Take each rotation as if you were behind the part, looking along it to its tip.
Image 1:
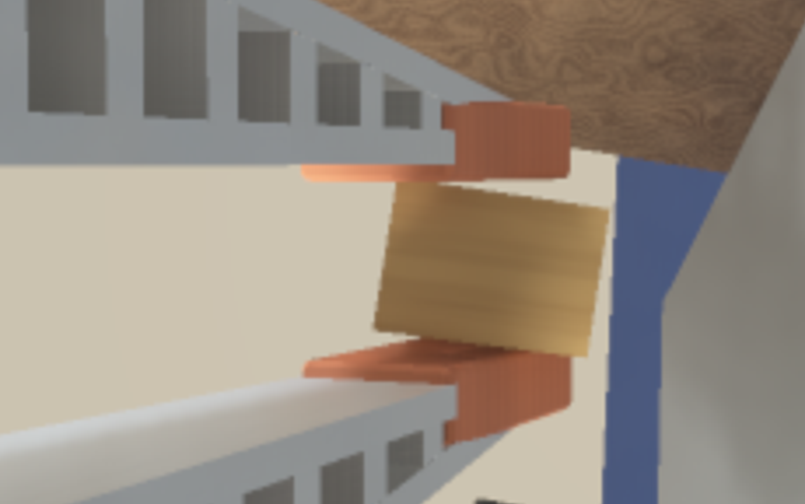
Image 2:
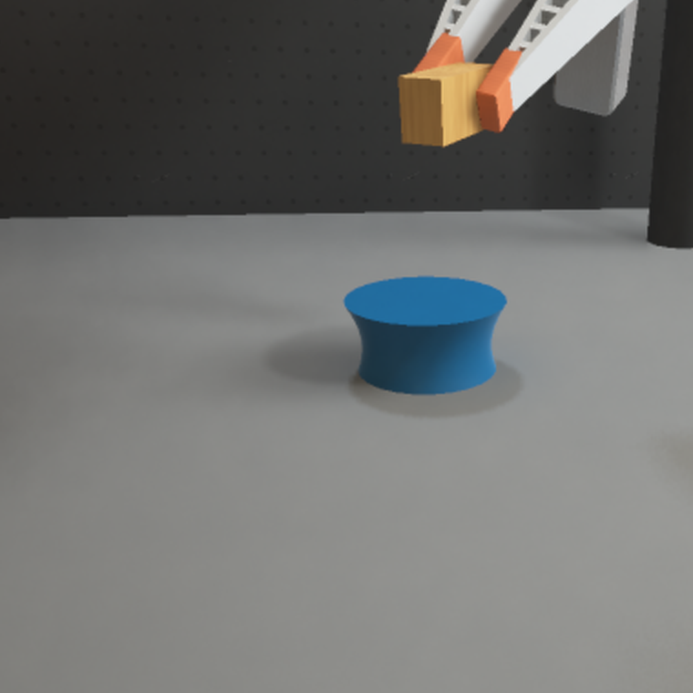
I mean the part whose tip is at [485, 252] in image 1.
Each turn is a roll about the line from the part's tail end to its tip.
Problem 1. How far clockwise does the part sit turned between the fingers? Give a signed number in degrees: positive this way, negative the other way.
9
